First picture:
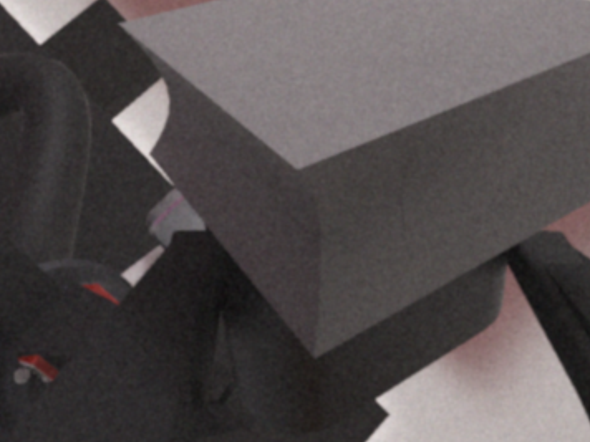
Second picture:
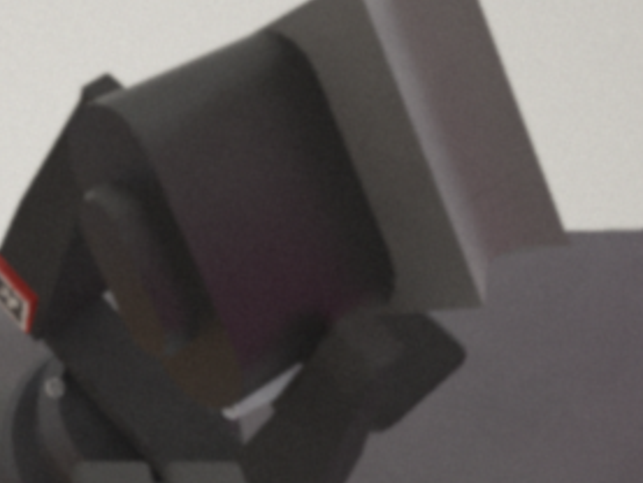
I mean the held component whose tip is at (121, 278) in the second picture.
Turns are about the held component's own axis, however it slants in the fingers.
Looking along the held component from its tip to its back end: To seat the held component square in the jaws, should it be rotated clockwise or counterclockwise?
counterclockwise

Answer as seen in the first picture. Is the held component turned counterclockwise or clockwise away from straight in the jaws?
counterclockwise

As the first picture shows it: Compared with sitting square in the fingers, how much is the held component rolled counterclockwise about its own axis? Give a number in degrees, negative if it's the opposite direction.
31

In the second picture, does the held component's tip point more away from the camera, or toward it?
toward
